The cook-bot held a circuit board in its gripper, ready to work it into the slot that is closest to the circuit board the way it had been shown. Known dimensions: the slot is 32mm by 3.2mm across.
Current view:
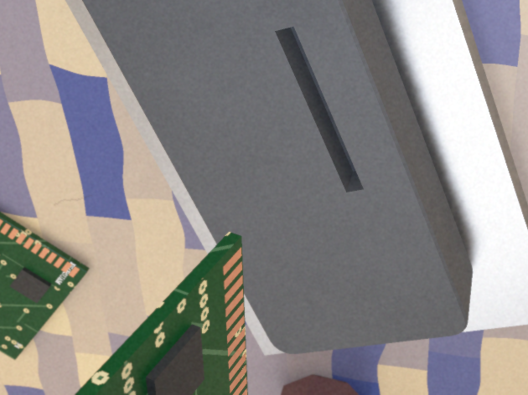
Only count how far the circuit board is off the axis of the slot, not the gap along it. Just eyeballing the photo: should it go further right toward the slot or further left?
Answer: It should go further left.
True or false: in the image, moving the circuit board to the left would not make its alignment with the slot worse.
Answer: True
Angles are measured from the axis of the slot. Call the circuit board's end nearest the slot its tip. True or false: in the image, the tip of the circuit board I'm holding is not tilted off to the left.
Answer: True
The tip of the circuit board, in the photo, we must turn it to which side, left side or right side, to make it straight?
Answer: left
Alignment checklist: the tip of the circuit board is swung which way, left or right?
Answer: right
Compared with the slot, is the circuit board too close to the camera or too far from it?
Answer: Too far
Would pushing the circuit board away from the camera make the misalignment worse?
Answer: Yes
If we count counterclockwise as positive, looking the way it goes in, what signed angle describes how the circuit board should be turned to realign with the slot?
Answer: 21°
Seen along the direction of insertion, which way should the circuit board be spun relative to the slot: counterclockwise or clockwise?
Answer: It should be spun counterclockwise.
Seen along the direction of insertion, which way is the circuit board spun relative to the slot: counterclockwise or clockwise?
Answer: It's spun clockwise.
